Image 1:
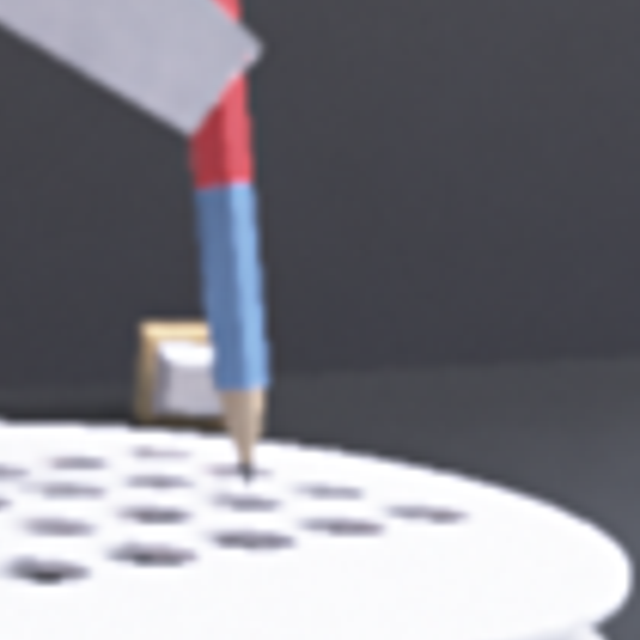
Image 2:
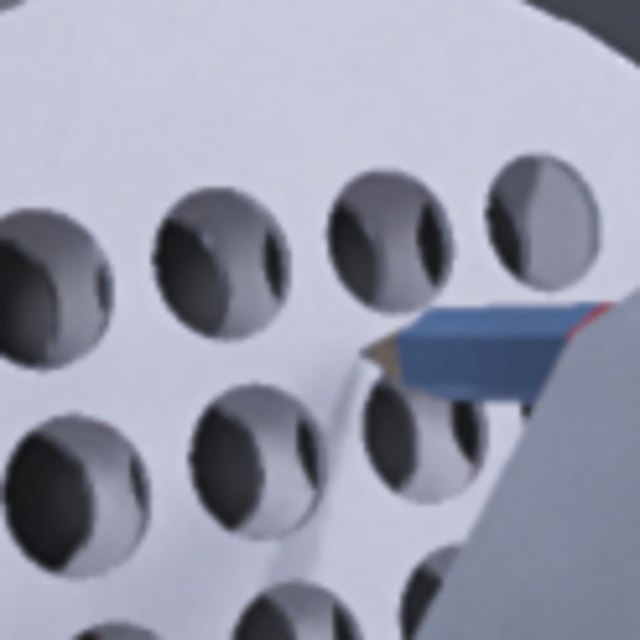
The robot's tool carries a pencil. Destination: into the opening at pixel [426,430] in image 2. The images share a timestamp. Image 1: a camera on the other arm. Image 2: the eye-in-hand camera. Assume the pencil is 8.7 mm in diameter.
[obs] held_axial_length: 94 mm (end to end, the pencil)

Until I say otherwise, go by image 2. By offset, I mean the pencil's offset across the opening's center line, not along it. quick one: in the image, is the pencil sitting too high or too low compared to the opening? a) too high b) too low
a
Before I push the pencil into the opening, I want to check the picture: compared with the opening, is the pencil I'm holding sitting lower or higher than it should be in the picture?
higher
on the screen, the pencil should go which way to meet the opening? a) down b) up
a
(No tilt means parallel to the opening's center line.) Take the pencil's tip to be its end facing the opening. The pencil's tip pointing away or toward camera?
away
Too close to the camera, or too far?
Too close.
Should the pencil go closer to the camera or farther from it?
Farther
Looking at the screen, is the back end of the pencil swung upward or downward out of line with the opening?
downward
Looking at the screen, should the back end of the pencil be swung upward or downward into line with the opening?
upward
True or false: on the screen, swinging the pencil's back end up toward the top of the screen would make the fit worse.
False
